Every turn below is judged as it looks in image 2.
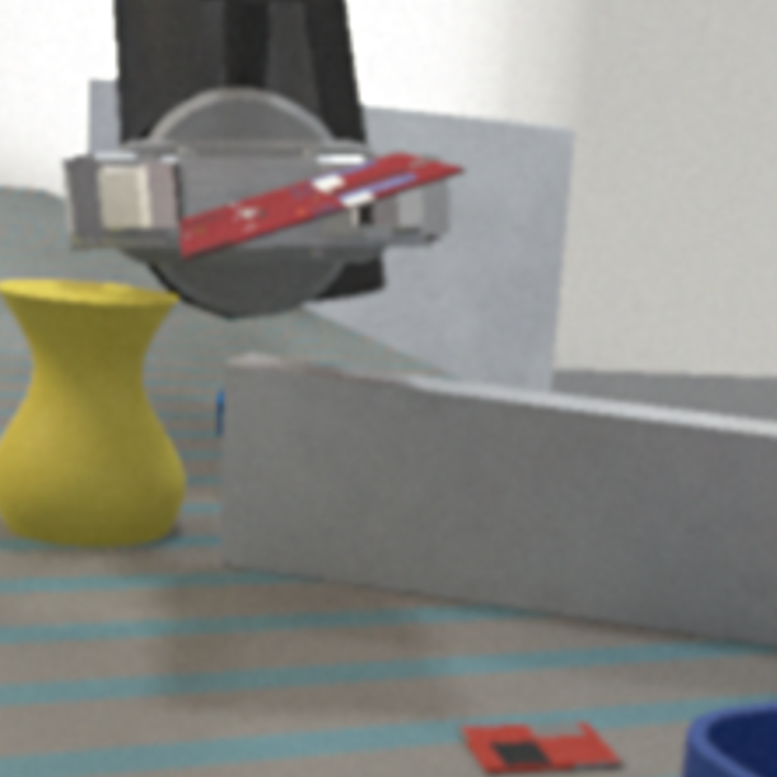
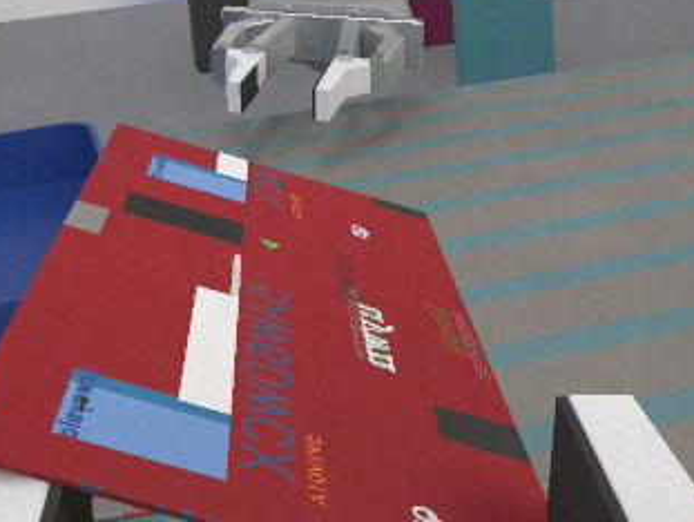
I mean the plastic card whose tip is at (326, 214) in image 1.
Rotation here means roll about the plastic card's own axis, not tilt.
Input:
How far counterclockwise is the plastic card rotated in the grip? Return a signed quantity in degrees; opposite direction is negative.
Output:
-16.7
